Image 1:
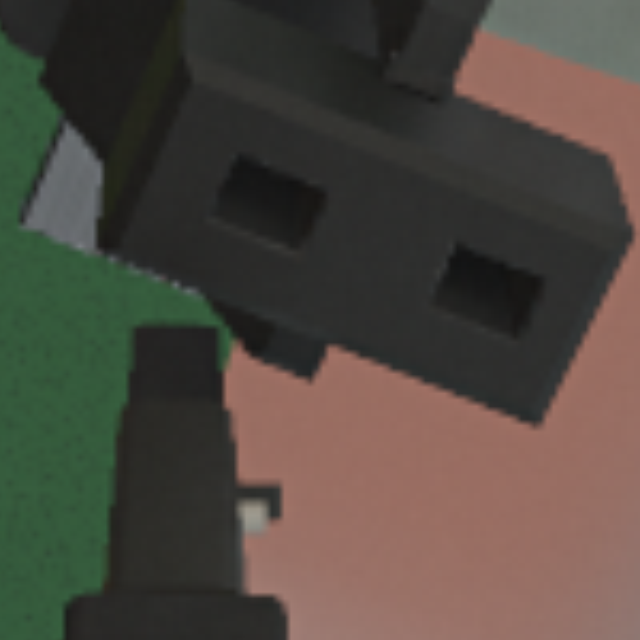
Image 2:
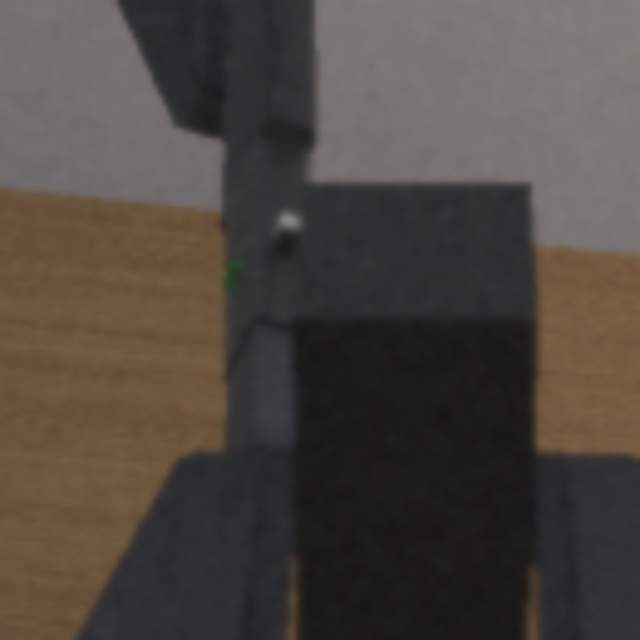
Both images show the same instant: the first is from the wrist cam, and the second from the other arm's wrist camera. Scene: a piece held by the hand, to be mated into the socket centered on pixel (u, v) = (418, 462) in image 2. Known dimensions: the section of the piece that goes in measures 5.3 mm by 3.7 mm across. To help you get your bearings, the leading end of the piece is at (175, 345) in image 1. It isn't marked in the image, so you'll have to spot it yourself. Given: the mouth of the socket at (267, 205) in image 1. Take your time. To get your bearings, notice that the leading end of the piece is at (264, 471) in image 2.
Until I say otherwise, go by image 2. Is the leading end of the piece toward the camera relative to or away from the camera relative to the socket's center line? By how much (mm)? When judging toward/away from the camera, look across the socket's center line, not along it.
Away, 2.2 mm
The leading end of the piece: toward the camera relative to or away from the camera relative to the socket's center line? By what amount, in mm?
Away, 2.2 mm
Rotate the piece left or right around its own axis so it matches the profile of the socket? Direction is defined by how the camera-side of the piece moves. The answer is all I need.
Left
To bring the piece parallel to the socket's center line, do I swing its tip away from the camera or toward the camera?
Toward
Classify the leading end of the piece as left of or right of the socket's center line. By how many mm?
Left, 9.8 mm
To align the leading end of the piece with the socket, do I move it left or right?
Right
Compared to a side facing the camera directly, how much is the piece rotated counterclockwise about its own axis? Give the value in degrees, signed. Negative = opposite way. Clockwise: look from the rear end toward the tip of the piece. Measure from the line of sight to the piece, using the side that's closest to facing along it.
20
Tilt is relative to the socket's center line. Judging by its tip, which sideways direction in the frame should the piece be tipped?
Left
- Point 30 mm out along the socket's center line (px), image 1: (273, 398)
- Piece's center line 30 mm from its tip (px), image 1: (175, 583)
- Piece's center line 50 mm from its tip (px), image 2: (269, 83)
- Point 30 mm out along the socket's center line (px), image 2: (420, 219)
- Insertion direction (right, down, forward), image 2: [0.00, 0.46, -0.89]
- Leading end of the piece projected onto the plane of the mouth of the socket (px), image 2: (263, 483)
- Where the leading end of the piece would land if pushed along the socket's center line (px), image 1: (176, 337)
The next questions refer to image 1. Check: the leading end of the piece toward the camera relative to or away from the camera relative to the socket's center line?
Away
